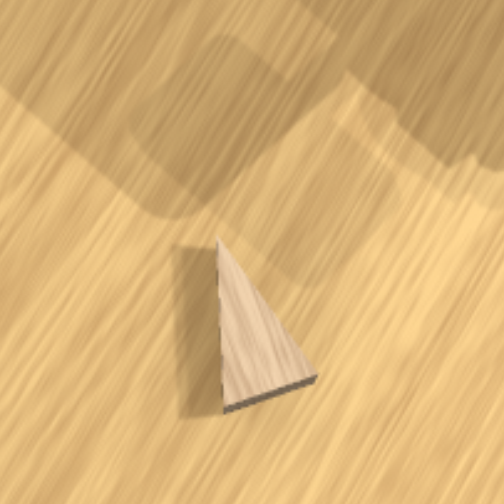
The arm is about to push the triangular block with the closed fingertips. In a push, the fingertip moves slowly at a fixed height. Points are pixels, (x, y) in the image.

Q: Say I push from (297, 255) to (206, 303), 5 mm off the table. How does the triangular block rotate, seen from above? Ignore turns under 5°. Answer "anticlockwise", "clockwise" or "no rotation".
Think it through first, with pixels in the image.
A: In the image, it goes mostly left.
The center of mass is at (252, 343). Projected to the push's height, it's at (251, 347).
The push's line passes above the center of mass.
Pushing left, above the center of mass, turns it counterclockwise.
Answer: anticlockwise
